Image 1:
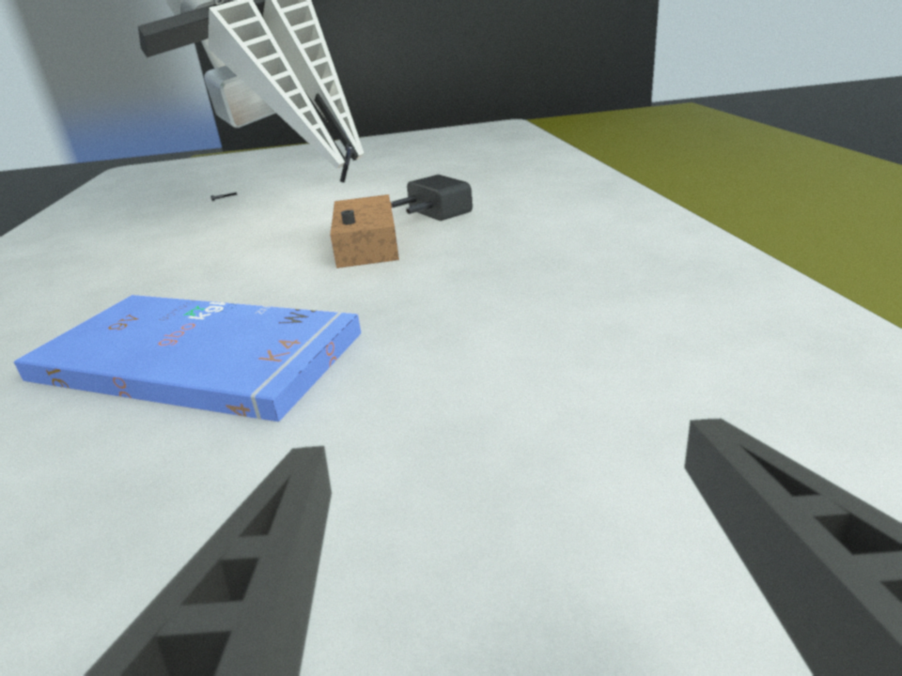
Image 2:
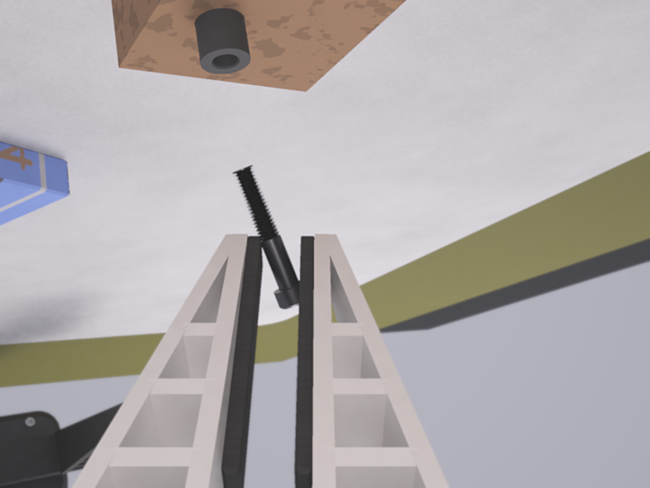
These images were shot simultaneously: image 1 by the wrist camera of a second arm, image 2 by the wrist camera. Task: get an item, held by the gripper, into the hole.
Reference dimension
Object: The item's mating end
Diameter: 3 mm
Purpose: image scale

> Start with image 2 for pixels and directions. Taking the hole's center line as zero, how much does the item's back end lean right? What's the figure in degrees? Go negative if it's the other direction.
+13.4

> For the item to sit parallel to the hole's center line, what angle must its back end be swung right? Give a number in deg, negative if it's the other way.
-13.4

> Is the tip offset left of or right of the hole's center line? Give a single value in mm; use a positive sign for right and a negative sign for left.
+0.1

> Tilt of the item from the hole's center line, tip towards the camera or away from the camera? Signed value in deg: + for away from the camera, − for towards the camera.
-20.9

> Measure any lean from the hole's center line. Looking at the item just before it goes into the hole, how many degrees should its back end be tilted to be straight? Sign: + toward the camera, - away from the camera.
+20.9°
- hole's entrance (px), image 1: (347, 211)
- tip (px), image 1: (342, 181)
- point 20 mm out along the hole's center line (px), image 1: (340, 173)
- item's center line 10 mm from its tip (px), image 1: (346, 163)
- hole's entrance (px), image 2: (225, 61)
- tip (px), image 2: (242, 168)
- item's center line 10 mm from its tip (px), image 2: (270, 238)
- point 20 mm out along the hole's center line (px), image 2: (246, 199)
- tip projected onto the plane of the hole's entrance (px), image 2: (226, 61)
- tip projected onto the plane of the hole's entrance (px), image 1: (347, 211)
